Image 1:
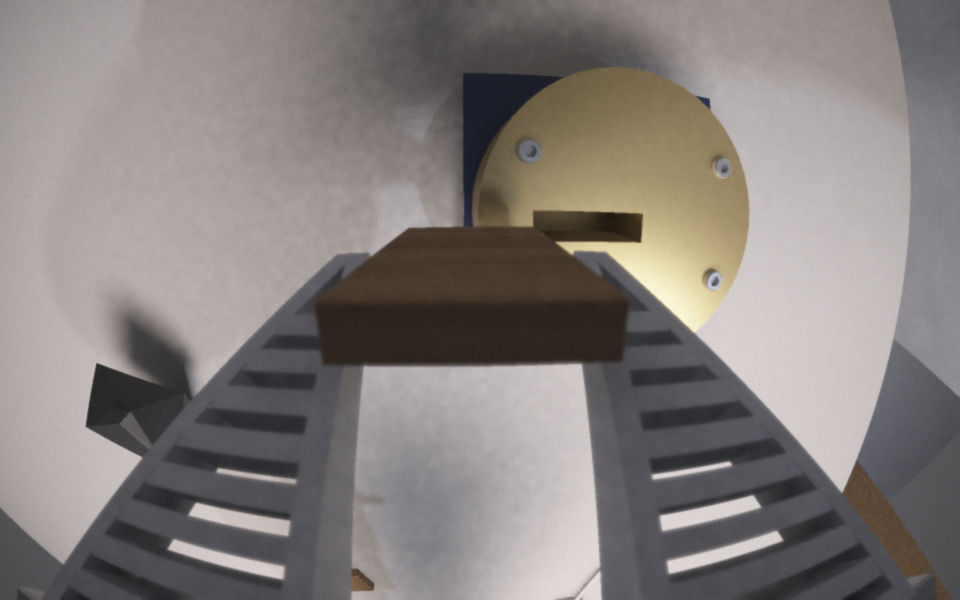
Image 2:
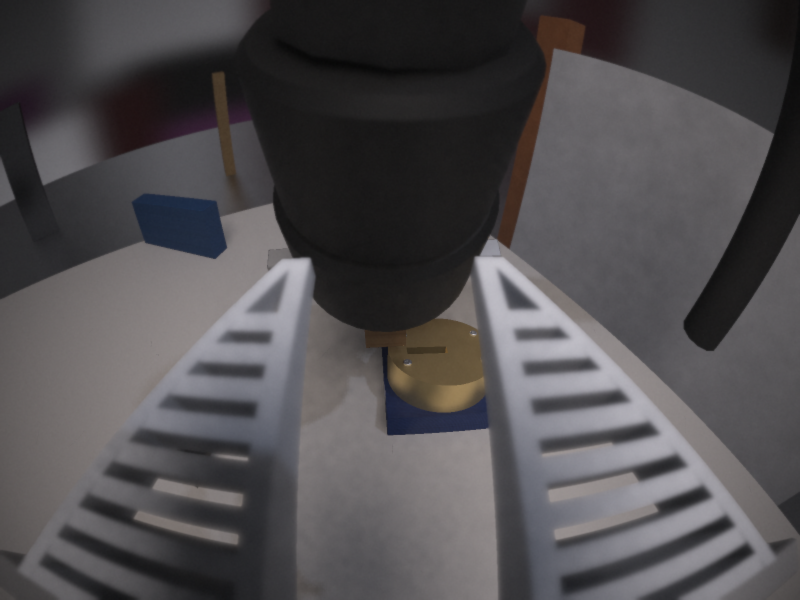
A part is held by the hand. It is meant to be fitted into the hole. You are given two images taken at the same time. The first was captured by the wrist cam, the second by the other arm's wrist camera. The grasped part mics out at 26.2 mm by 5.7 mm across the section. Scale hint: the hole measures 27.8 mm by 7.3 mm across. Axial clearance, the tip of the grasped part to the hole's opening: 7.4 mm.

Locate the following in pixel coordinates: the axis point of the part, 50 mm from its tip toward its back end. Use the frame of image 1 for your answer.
(472, 315)
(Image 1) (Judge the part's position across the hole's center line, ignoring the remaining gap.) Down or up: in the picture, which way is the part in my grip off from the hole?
down
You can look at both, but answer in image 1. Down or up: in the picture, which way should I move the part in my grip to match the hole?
up
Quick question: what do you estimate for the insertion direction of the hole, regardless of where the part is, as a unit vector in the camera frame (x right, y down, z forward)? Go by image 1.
[-0.07, -0.28, 0.96]
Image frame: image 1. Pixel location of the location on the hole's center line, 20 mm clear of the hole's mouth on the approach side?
(623, 238)
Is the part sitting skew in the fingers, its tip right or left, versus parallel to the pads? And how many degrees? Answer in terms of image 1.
0°
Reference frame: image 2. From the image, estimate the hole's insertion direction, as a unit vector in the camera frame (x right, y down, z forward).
[-0.04, 0.86, 0.50]
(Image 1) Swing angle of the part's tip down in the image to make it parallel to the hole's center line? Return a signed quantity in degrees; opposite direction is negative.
0
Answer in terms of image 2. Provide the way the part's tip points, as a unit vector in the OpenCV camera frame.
[0.01, 0.86, 0.50]
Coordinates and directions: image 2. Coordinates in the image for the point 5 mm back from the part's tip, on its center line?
(385, 338)
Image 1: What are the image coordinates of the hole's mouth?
(590, 226)
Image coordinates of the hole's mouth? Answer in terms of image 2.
(427, 350)
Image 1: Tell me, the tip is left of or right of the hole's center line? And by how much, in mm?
Left, 28.4 mm
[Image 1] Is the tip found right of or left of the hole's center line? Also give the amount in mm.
Left, 28.4 mm
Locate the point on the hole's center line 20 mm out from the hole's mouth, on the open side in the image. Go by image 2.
(429, 326)
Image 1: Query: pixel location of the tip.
(471, 239)
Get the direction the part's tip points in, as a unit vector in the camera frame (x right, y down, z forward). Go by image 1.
[-0.02, -0.28, 0.96]
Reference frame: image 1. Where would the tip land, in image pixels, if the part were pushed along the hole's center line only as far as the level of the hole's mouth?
(469, 235)
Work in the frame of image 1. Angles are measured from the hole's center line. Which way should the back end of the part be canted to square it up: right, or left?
It should be canted right.
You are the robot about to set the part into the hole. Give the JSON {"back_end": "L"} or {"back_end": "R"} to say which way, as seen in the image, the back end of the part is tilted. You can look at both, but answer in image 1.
{"back_end": "L"}
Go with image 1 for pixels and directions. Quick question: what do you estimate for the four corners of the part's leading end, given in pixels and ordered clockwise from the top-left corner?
(408, 227), (533, 226), (533, 253), (409, 254)
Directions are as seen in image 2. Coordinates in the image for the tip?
(385, 344)
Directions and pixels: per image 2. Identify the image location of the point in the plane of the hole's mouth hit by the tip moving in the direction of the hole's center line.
(385, 353)
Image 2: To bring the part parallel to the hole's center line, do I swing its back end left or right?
Right
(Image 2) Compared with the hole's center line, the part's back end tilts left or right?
Left
